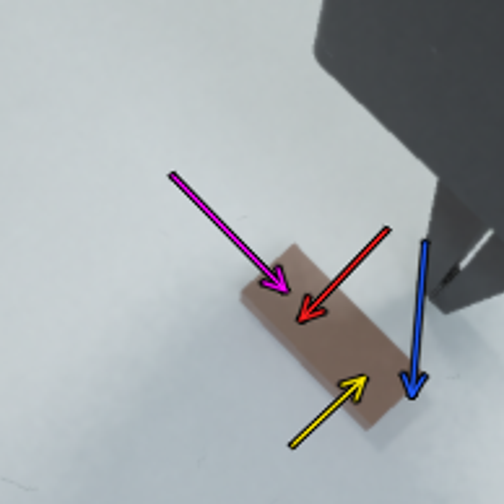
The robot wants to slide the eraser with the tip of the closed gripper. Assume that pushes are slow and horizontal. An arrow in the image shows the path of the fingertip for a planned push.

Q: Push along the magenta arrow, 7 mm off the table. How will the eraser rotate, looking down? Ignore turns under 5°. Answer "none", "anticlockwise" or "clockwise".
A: none
